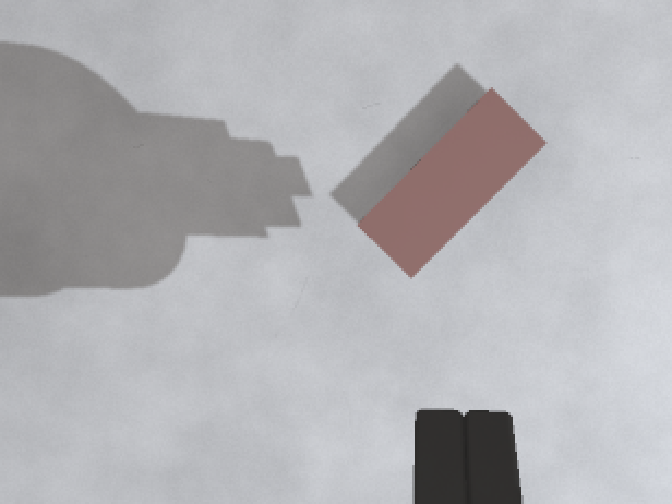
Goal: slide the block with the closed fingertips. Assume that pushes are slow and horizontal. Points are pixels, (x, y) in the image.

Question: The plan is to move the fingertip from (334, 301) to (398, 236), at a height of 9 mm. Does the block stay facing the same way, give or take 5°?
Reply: Yes
